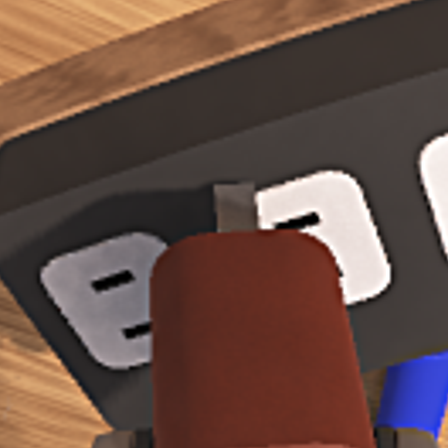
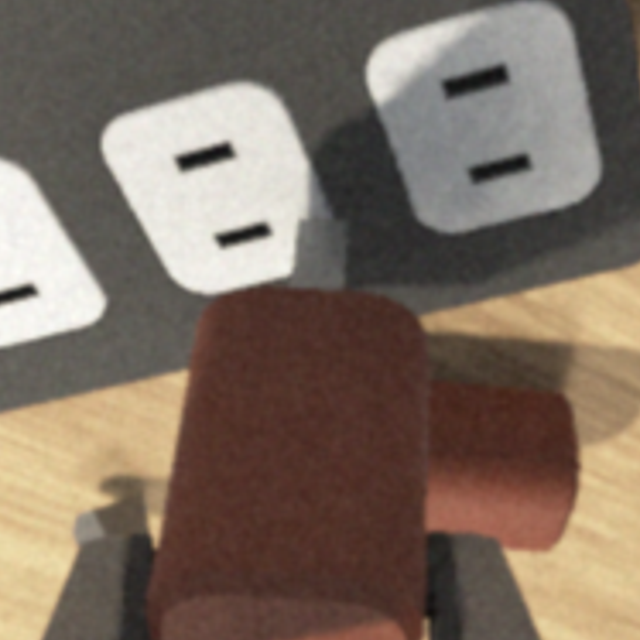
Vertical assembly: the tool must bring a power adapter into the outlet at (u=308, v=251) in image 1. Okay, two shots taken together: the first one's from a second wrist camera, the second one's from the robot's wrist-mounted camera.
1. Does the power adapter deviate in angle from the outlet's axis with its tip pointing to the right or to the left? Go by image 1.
Left

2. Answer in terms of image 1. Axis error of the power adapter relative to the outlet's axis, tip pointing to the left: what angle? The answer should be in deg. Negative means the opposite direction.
3

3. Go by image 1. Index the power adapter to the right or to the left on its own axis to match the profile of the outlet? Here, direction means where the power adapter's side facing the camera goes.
Left

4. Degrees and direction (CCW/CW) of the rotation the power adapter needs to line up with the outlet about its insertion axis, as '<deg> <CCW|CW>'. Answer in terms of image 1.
19 CCW

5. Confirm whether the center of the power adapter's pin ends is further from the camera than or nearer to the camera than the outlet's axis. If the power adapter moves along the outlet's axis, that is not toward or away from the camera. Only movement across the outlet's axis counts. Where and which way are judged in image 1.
Nearer

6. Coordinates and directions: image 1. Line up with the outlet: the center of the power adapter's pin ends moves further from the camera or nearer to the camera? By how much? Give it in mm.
9.5 mm further

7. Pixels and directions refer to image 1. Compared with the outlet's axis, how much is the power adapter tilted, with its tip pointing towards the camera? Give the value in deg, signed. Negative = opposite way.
-1
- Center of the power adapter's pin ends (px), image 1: (234, 218)
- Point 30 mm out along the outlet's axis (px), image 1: (324, 386)
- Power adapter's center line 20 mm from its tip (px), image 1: (244, 303)
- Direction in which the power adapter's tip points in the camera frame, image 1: [-0.11, -0.73, 0.68]
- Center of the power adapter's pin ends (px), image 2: (322, 260)
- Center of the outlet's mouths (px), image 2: (224, 197)
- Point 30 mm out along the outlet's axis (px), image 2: (206, 369)
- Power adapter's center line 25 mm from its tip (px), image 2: (308, 404)
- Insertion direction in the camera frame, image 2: [0.02, -0.76, 0.65]
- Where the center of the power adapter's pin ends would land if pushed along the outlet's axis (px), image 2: (322, 253)
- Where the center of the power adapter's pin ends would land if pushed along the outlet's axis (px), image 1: (234, 213)
